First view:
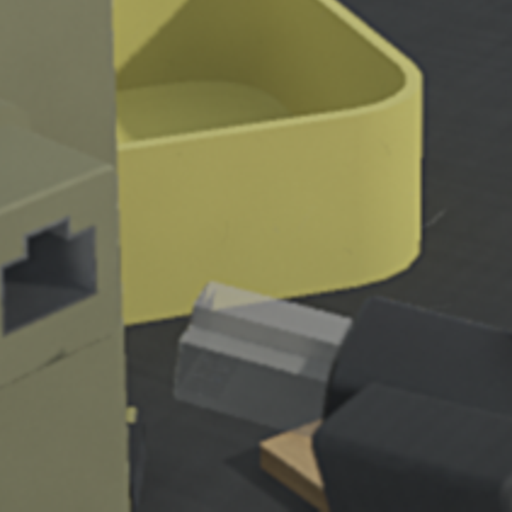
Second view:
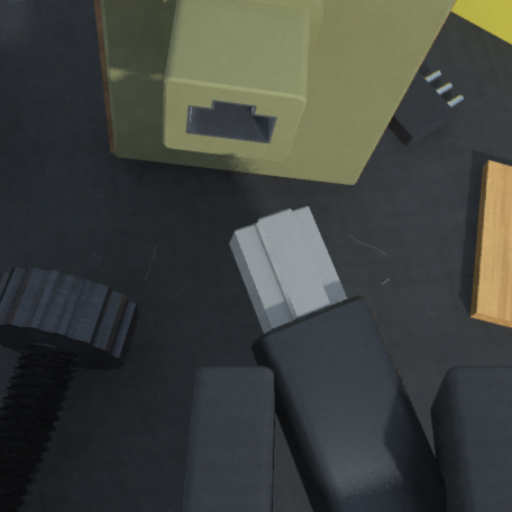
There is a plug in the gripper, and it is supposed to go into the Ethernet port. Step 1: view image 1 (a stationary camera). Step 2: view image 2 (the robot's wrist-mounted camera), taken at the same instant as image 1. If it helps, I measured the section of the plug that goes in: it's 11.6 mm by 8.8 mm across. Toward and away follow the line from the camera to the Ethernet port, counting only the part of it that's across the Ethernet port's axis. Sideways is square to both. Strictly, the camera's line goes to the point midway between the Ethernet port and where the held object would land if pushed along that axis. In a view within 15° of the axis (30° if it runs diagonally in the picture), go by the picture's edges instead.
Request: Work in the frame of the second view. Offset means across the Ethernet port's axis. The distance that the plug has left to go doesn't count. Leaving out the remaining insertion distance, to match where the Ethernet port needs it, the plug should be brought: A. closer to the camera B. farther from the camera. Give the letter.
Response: A

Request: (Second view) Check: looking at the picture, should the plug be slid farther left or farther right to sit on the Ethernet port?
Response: Farther left

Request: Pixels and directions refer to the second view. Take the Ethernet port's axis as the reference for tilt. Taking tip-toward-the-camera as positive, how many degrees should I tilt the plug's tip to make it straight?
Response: -10 degrees

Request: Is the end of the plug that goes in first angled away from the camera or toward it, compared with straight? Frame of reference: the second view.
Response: toward

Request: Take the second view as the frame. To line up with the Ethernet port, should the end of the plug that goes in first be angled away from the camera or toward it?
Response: away

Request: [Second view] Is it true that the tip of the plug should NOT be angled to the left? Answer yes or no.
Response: yes
